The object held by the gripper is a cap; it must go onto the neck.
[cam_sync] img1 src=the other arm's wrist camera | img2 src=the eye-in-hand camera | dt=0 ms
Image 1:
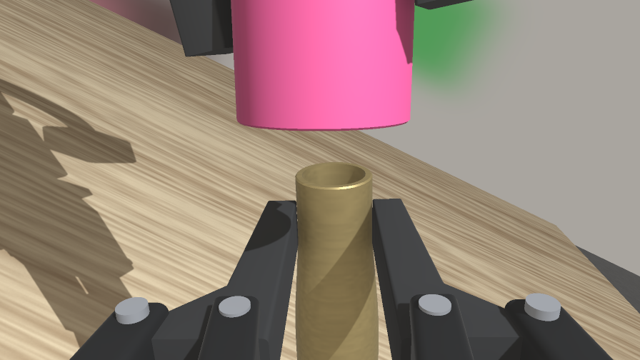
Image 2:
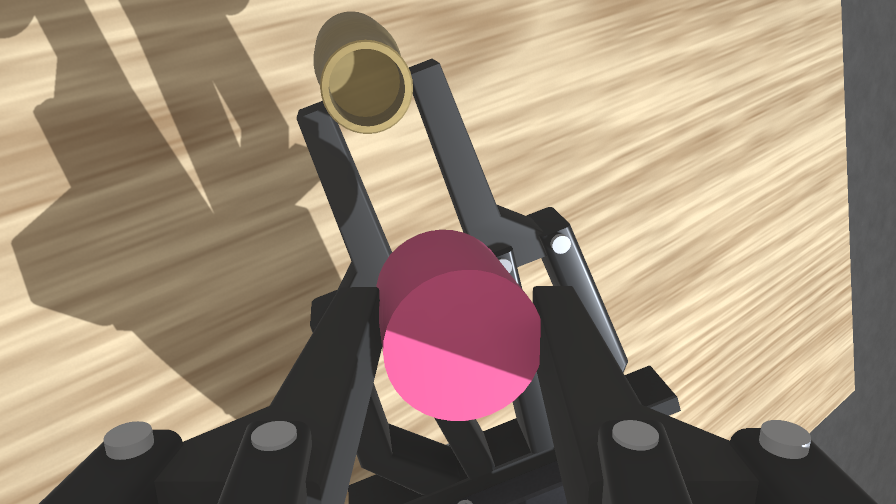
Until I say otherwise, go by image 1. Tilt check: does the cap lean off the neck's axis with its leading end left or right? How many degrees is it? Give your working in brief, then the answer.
Leading end at (323, 120)
10 mm back along its center line: (322, 50)
If it were straight, that would be at (321, 50)
The difference has a component of 1.6 px right
At about 7.03 px/mm, that's 1.6 / 7.03 = 0.2 mm
Its tail end leans asin(0.2 / 10) = 1° that way, so its leading end points left
Answer: 1° left
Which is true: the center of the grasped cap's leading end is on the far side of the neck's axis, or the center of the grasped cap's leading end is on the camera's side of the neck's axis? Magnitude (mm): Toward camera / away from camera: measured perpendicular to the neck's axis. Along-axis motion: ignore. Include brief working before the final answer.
Leading end at (323, 120), neck at (333, 173)
Gap along the axis ≈ 22.2 mm
Pushed straight on, it lands at (327, 251)
Its miss has a component of 74.9 px towards the camera
Scale that way ≈ 1.99 px/mm
Offset = 74.9 / 1.99 = 37.6 mm
Answer: 37.6 mm to the camera's side
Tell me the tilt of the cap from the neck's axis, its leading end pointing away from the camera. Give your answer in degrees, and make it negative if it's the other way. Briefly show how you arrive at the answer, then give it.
If it were straight, the cap would be seen about 77° from end-on
It's seen about 84° from end-on
Its tail end leans 84 - 77 = 7° away from the camera, so its leading end points towards the camera
Answer: -7
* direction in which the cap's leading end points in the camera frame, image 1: [0.01, 0.97, 0.24]
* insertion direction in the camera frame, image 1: [0.03, 0.93, 0.36]
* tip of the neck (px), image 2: (367, 88)
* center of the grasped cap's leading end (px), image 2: (441, 292)
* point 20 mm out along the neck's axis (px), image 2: (373, 105)
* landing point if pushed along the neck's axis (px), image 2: (425, 249)
